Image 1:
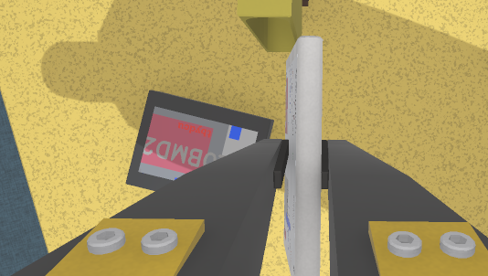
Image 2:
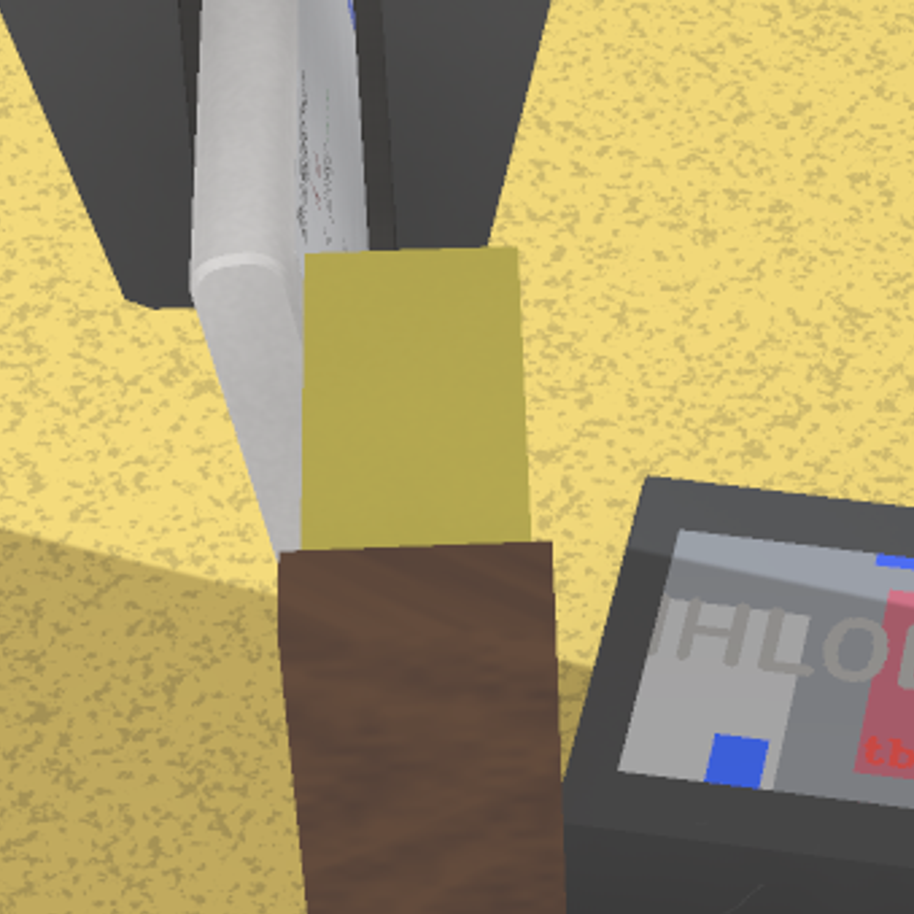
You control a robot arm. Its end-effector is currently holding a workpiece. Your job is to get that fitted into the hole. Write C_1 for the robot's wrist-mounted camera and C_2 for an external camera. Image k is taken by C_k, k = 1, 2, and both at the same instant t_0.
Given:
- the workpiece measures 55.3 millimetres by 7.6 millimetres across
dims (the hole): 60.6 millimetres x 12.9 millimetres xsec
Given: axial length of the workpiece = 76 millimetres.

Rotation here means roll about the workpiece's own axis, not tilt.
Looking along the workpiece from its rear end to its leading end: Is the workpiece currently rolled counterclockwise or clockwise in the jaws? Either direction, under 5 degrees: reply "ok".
clockwise

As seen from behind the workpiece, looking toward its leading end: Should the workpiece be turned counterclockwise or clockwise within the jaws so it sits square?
counterclockwise
